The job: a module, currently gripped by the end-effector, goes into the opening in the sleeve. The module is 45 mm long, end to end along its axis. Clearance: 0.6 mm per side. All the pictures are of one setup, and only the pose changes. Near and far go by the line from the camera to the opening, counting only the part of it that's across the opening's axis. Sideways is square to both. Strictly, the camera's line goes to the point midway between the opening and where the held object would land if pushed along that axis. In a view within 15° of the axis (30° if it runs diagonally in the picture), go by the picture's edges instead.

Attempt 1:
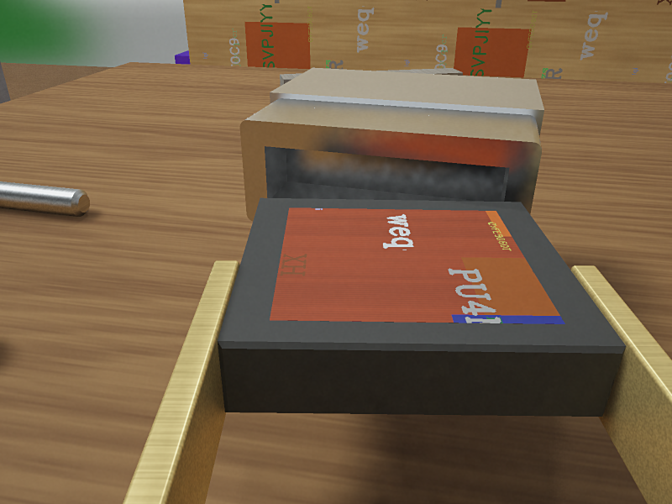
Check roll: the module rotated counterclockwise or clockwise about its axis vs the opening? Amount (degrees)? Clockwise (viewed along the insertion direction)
clockwise, 1°
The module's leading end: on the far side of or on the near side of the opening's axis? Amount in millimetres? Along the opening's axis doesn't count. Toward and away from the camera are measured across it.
far side, 2.4 mm
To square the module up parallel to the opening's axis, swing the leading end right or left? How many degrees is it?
right, 14°
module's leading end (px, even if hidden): (388, 226)

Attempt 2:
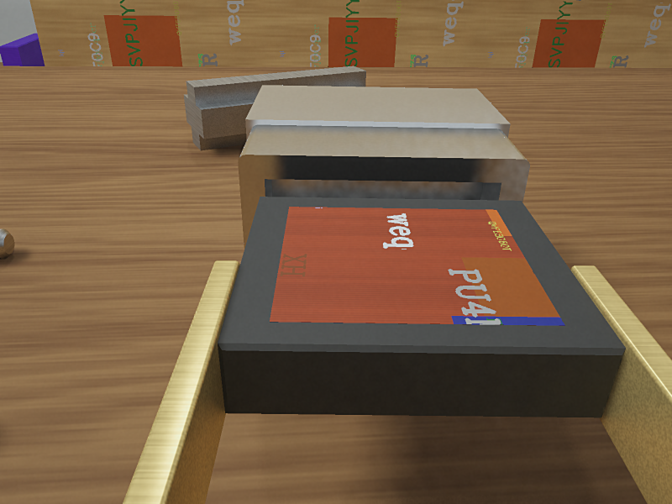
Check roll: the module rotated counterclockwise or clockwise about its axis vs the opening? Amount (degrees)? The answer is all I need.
0°
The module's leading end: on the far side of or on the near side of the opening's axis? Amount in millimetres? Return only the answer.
near side, 2.8 mm
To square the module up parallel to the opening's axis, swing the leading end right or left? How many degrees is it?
0°
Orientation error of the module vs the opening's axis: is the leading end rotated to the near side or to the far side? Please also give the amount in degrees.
0°
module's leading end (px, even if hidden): (388, 224)
